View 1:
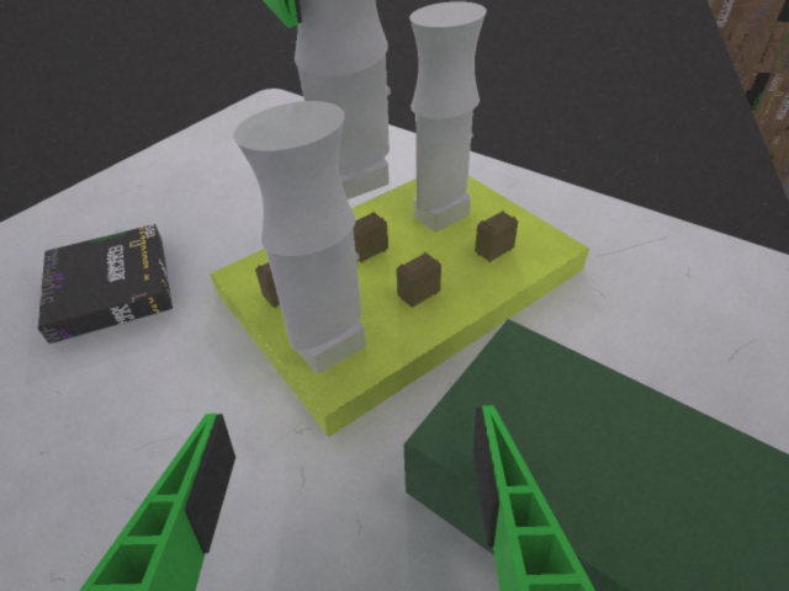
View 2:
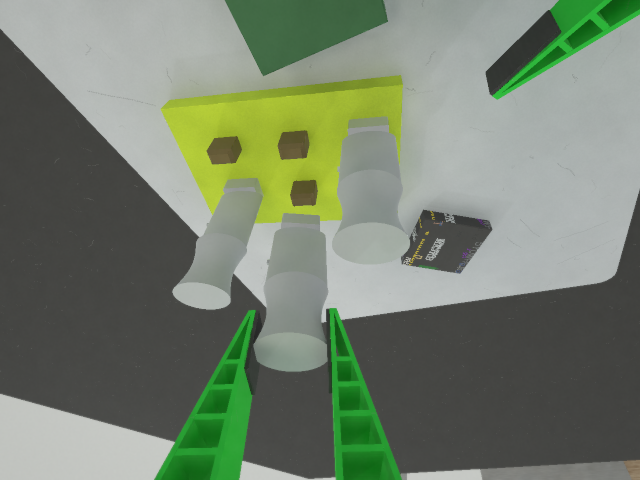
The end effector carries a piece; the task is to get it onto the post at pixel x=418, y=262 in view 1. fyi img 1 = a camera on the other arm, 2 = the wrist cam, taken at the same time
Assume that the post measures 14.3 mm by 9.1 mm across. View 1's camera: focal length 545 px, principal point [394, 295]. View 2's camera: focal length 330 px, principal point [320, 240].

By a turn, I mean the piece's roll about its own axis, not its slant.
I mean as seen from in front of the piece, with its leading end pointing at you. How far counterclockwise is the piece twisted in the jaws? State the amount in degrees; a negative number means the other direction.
6
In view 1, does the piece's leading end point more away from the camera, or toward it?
Away
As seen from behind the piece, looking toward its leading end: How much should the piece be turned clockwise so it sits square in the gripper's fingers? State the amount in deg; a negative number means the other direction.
-6
